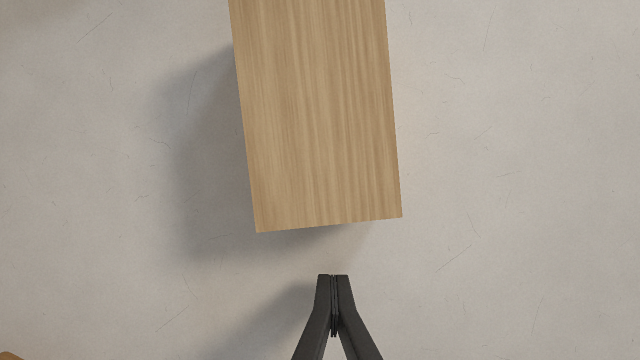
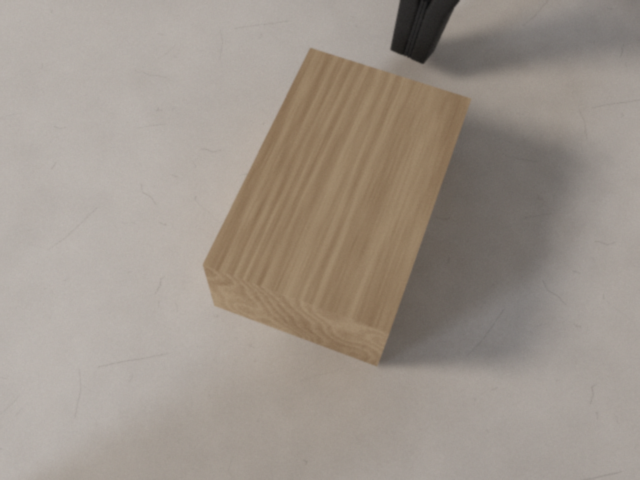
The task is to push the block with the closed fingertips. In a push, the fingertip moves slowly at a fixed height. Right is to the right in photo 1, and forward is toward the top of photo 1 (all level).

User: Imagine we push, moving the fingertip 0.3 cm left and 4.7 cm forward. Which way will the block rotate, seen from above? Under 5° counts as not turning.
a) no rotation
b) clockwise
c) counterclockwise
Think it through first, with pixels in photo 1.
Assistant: The push goes from [332, 285] to [326, 192].
In photo 1, it goes mostly up.
The center of mass is at [317, 117].
The push's line passes through the center of mass.
Pushing up, through the center of mass, slides it with almost no turn.
Answer: a
